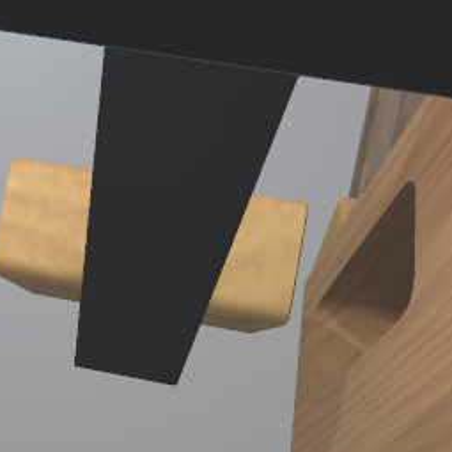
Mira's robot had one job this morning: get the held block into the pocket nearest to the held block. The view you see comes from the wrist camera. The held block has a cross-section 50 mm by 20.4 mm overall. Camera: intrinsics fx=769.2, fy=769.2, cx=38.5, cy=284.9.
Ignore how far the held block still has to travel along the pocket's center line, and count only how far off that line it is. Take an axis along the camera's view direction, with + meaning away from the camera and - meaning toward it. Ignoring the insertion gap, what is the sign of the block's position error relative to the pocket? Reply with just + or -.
+
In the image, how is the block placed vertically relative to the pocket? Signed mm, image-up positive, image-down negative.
+2.6 mm
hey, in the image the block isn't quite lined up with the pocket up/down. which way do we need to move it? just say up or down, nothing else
down
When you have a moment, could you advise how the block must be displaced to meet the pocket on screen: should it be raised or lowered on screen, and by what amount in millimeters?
Lowered, 2.6 mm
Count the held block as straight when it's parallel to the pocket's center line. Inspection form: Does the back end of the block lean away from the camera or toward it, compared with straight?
The back end leans 2° away from the camera.
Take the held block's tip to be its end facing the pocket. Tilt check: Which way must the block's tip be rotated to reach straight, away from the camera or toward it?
The tip must be rotated 2° away from the camera.
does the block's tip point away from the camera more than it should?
no
